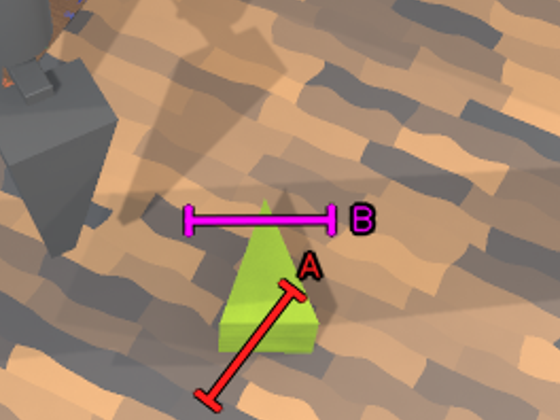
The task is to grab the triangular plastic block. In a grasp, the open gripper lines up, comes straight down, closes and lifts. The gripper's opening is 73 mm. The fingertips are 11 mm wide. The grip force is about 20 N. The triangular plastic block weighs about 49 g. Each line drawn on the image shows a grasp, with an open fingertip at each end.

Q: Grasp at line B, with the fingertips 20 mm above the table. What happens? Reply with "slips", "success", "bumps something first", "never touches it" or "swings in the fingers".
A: success
